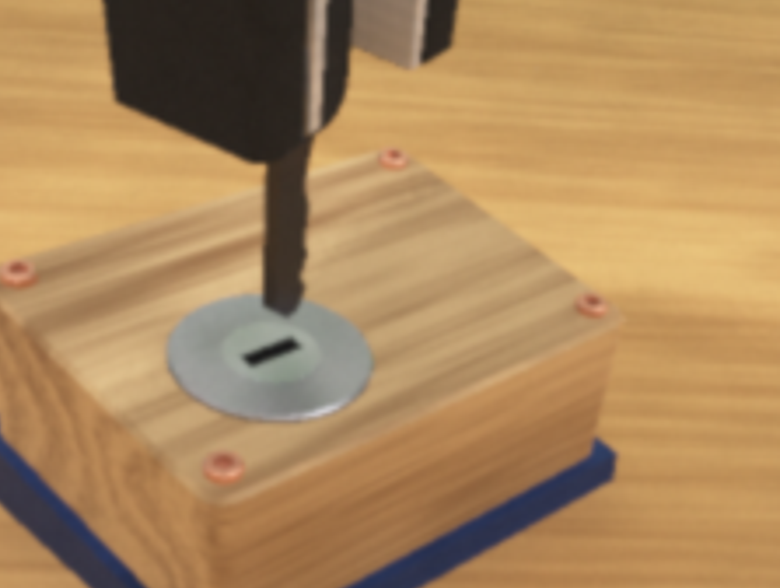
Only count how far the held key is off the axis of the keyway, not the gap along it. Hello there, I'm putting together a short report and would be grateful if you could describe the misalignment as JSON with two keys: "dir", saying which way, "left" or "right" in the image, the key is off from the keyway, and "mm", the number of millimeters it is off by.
{"dir": "right", "mm": 1.8}

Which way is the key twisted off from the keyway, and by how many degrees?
Counterclockwise, 18°

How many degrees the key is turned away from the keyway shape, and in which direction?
18° counterclockwise

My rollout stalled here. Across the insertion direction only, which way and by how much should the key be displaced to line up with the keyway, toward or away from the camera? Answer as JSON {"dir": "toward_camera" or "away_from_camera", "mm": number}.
{"dir": "toward_camera", "mm": 1.4}

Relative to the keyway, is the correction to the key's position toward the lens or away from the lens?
Toward the lens

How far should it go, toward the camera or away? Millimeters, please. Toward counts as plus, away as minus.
+1.4 mm
